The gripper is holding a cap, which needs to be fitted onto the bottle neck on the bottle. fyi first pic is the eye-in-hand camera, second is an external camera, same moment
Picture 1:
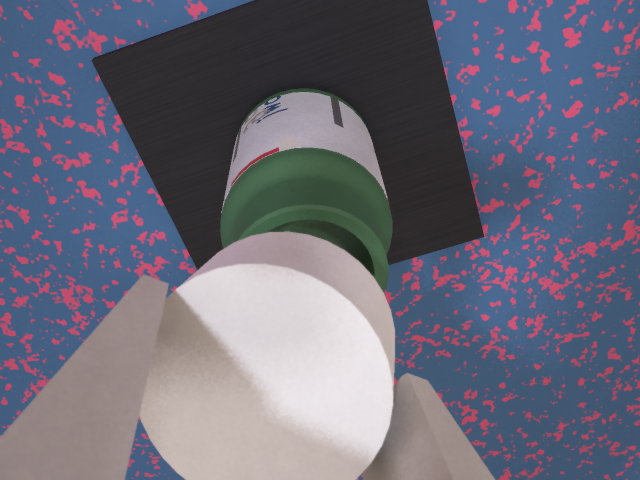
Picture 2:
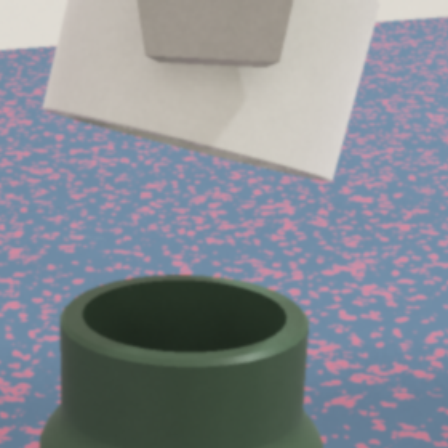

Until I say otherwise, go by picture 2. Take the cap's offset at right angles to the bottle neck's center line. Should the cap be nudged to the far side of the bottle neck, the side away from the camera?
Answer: No
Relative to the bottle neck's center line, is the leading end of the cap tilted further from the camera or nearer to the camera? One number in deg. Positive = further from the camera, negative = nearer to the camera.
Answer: -15
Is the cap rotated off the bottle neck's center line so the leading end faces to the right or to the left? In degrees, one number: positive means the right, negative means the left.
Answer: -13
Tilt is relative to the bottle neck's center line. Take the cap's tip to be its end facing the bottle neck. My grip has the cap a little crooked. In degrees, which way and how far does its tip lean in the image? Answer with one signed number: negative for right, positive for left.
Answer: 13°
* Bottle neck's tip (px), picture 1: [308, 277]
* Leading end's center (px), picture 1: [286, 337]
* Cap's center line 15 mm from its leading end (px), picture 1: [272, 365]
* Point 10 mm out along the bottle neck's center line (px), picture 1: [309, 301]
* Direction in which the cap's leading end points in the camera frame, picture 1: [0.12, -0.22, 0.97]
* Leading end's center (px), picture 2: [186, 146]
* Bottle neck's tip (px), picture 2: [184, 313]
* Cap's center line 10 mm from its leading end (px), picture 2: [203, 81]
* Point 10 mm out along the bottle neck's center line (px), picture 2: [185, 253]
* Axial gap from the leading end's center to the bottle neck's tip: 25 mm
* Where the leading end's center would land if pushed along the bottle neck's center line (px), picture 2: [182, 301]
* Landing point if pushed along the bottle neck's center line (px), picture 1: [286, 272]
